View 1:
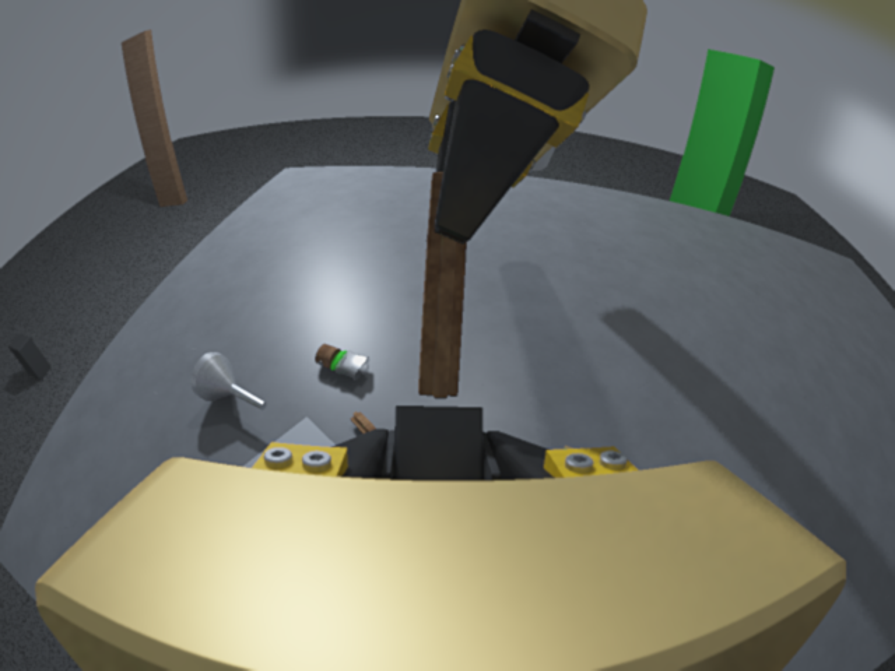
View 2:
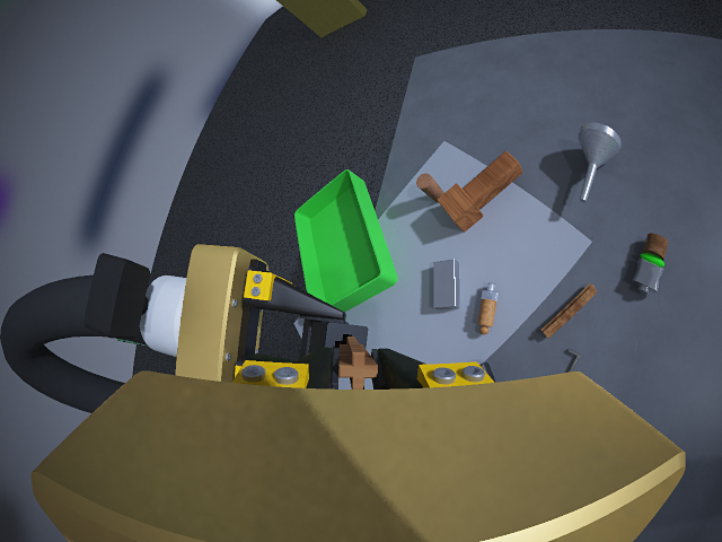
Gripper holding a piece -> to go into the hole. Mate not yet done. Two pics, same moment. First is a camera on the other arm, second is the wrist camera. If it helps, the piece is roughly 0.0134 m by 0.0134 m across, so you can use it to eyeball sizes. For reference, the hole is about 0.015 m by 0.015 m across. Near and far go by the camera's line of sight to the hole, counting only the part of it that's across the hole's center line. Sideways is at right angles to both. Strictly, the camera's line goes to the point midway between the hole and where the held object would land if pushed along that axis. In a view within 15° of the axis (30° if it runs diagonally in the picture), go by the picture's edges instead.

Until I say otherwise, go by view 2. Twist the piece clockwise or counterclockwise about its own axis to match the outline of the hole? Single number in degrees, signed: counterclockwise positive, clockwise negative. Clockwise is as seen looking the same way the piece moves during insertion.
-6
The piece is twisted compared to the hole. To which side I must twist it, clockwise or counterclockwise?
Clockwise
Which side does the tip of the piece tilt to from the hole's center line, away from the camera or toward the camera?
away
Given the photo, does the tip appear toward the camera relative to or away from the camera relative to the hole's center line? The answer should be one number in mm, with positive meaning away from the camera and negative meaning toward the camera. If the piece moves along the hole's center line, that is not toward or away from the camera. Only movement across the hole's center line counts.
0
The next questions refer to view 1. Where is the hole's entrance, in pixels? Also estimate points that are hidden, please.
(437, 413)
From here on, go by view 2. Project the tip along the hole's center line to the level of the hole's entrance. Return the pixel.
(346, 346)
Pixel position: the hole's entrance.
(346, 346)
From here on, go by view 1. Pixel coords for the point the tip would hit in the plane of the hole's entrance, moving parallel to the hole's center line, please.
(437, 413)
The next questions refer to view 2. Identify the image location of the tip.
(350, 347)
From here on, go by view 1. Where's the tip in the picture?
(437, 395)
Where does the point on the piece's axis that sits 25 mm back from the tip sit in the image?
(441, 322)
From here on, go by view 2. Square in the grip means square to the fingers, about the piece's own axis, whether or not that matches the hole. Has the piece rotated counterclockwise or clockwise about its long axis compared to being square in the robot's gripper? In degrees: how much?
0 degrees
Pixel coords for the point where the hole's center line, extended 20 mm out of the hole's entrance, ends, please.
(361, 350)
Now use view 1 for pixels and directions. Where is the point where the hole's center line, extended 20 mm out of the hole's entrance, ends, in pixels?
(438, 357)
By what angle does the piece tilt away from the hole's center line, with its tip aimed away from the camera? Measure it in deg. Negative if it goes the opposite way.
+23
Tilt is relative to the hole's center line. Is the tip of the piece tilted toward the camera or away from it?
away
